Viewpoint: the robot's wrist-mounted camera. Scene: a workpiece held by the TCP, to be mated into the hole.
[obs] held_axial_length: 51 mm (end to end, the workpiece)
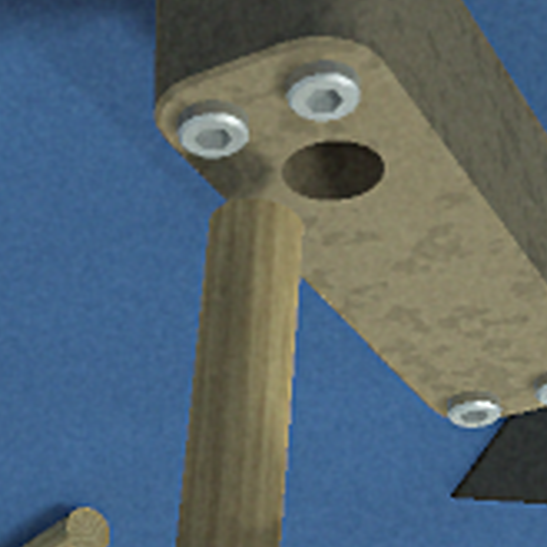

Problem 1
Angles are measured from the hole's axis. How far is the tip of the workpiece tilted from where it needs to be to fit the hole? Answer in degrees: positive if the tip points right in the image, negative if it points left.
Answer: +5°
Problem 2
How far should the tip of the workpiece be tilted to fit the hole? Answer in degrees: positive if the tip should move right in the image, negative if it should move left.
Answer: -5°
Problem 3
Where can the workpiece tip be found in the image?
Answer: [255, 225]
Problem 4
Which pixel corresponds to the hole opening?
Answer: [333, 171]
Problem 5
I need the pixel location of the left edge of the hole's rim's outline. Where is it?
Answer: [281, 173]
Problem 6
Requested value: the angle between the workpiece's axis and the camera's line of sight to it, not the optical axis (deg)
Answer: 57°
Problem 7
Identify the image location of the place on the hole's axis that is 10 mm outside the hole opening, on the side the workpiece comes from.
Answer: [337, 268]
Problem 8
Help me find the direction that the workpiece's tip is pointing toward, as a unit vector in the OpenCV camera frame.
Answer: [0.09, -0.88, 0.46]
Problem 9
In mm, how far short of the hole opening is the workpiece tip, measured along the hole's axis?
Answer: 5.6 mm
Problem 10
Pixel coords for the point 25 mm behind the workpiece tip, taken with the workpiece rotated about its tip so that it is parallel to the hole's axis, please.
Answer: [260, 491]
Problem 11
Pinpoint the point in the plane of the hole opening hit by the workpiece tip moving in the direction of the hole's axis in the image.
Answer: [255, 172]
